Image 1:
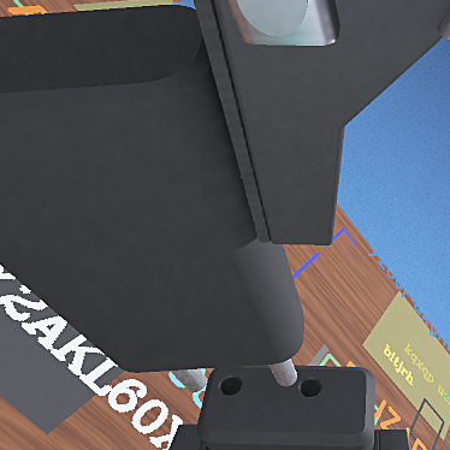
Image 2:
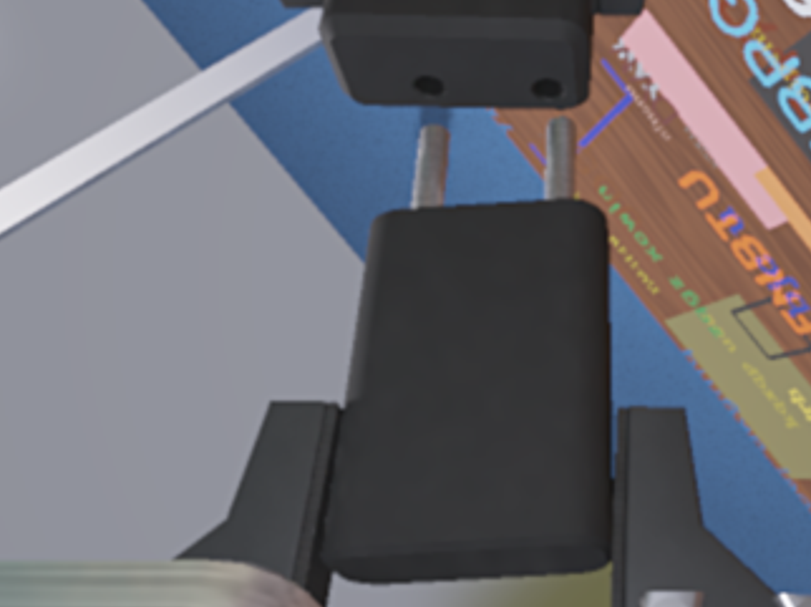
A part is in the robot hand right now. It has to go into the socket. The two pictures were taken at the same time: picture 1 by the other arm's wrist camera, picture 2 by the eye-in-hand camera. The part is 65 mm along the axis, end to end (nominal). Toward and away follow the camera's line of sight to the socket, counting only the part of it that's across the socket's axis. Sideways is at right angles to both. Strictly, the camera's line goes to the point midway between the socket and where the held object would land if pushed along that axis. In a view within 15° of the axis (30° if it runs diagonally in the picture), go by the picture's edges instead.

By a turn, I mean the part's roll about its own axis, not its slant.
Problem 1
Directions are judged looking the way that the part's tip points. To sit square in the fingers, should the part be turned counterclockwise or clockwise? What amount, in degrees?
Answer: Clockwise, 4 deg
